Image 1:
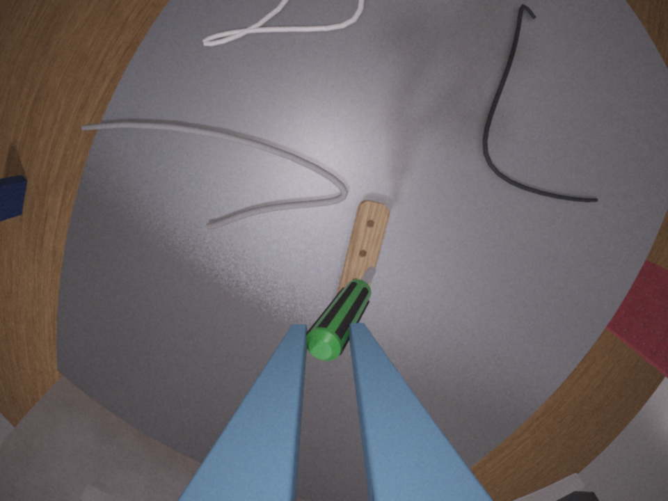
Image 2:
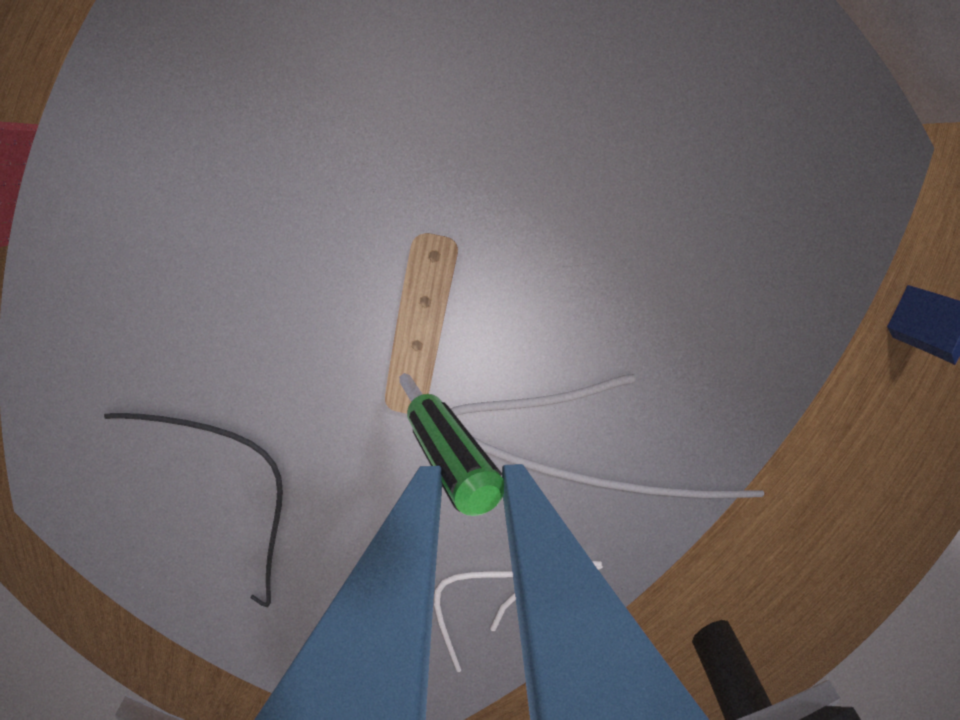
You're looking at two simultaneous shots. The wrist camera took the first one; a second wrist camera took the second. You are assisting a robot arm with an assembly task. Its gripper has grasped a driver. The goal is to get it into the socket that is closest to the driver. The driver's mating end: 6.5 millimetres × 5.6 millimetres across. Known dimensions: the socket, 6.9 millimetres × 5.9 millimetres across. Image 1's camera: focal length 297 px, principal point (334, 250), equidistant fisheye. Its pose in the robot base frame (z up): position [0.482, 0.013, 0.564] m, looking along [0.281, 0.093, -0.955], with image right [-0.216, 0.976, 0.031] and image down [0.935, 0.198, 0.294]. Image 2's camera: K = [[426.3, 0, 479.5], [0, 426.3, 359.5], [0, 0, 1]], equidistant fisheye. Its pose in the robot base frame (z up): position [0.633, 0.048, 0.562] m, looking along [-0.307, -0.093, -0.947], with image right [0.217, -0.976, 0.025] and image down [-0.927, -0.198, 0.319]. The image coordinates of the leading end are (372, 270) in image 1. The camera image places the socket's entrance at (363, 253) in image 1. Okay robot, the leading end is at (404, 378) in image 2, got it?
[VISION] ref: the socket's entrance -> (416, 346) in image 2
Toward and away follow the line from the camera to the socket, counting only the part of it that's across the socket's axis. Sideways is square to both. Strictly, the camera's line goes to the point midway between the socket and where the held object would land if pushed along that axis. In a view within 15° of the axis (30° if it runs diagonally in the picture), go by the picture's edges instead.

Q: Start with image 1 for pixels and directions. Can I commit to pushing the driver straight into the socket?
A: No. Tilt the driver's rear end 19 degrees right and 9 degrees away from the camera, pivoting on its leading end. Turn it 13 degrees clockwise, as seen from its rear end. Move the driver 2 mm left and 2 mm away from the camera. Then slide it straight in.
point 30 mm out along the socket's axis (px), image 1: (367, 264)
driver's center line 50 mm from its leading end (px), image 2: (432, 421)
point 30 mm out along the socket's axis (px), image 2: (410, 361)
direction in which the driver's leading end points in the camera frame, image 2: [-0.38, -0.31, 0.87]
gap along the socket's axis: 49 mm
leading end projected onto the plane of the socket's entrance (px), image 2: (415, 350)
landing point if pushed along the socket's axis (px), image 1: (363, 250)
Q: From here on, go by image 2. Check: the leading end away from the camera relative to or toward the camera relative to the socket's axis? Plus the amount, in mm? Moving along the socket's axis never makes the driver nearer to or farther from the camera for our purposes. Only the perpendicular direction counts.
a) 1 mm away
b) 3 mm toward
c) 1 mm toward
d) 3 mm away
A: d
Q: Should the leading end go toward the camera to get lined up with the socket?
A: yes
